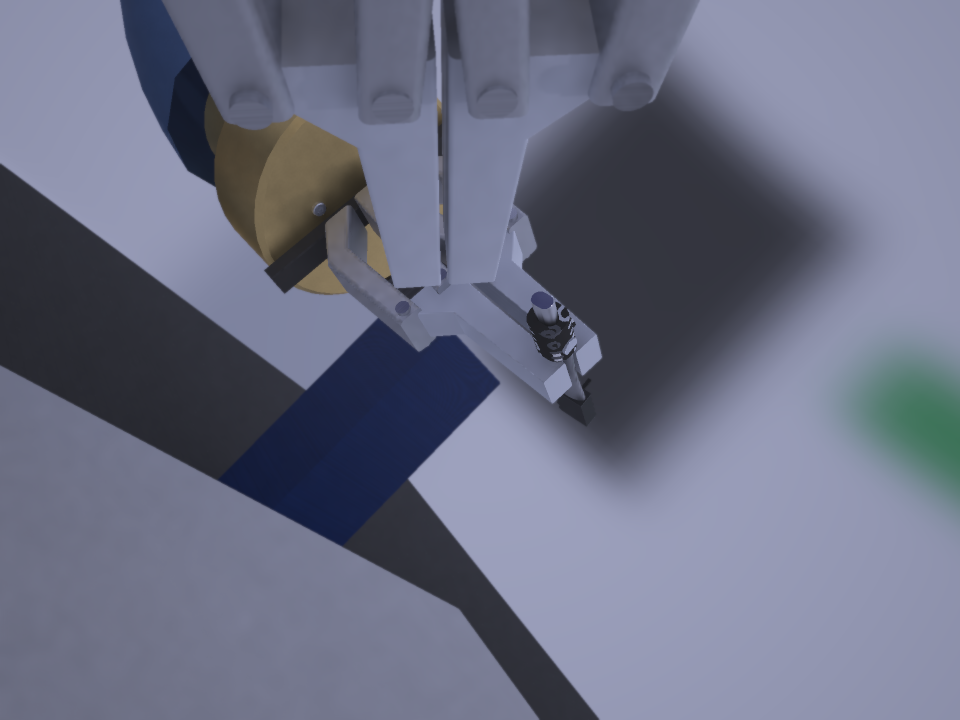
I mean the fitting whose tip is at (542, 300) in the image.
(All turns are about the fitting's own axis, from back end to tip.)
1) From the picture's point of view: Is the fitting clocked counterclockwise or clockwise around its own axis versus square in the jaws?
Counterclockwise
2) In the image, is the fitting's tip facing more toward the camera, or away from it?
Toward
